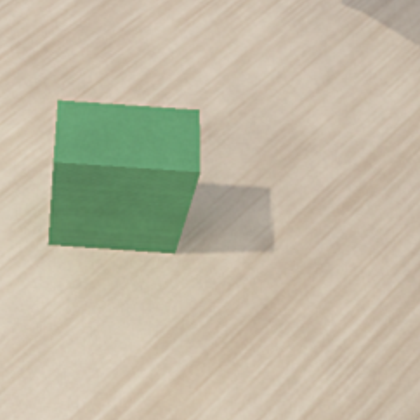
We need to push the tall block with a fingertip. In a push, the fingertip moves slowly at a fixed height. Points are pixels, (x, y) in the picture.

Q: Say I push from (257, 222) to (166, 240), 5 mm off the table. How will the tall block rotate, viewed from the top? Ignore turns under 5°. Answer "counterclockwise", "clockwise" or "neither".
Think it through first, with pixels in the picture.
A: In the picture, it goes mostly left.
The center of mass is at (119, 181). Projected to the push's height, it's at (113, 215).
The push's line passes below the center of mass.
Pushing left, below the center of mass, turns it clockwise.
Answer: clockwise
